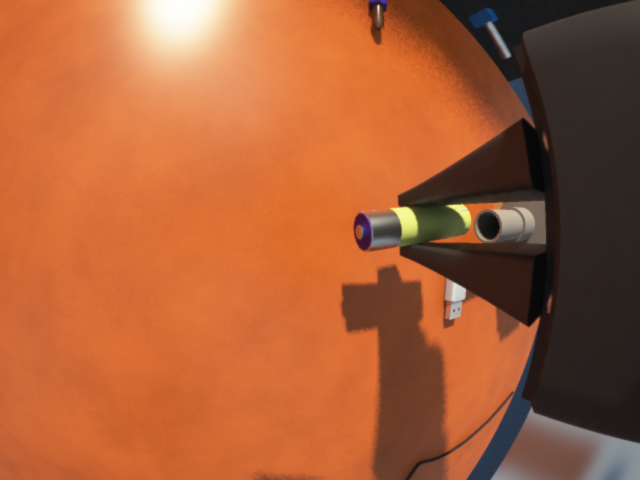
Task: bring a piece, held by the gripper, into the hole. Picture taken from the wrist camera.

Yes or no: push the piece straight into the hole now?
No. Tilt the piece's back end 3° toward the top of the picture and 8° toward the viewer, pivoting on its tip. Shift the piece 4.2 mm toward the bottom of the picture and 7.0 mm away from the viewer. Then slide it straight in.

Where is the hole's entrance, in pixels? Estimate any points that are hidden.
(487, 226)

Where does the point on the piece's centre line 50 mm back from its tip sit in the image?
(361, 232)

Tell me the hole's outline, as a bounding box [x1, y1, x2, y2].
[476, 212, 499, 240]

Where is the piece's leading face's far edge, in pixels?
(448, 220)

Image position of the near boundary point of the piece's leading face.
(471, 219)

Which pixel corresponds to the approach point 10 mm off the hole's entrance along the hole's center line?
(479, 227)

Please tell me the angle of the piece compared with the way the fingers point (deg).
100°

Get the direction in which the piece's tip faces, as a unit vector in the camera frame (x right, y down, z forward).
[0.94, -0.12, 0.30]

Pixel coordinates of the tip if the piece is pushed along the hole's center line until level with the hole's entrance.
(497, 218)

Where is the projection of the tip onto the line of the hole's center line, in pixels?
(447, 229)
